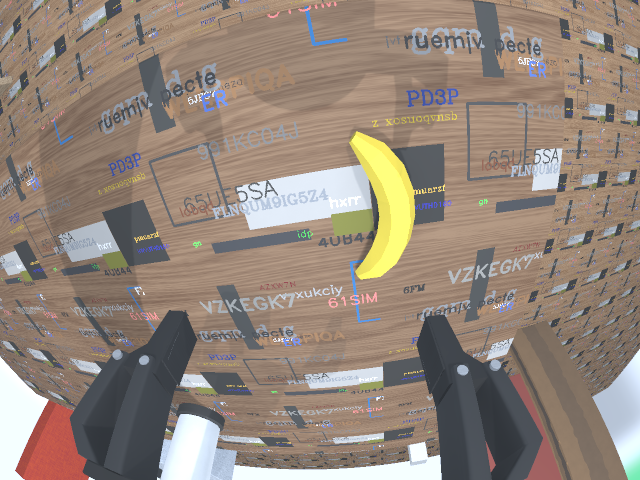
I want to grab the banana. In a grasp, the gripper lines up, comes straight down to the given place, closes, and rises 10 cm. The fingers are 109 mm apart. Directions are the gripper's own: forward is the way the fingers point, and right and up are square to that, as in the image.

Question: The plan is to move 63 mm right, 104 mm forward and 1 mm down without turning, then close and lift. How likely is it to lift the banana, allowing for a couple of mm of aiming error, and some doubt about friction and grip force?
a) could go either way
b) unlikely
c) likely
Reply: c

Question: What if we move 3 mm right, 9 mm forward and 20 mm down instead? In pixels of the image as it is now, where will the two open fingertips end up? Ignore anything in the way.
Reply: [213, 340] and [414, 343]

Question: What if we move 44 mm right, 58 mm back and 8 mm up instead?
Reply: [257, 451] and [556, 412]
